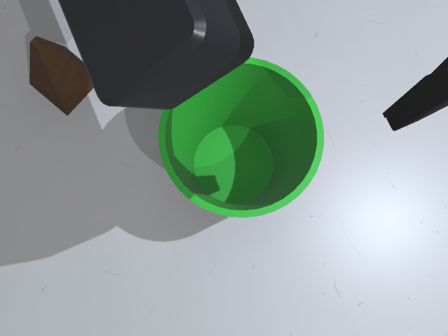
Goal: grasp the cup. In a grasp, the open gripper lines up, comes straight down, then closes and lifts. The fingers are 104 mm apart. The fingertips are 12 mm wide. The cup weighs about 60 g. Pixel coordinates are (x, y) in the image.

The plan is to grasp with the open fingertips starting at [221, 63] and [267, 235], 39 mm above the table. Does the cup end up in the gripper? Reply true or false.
true
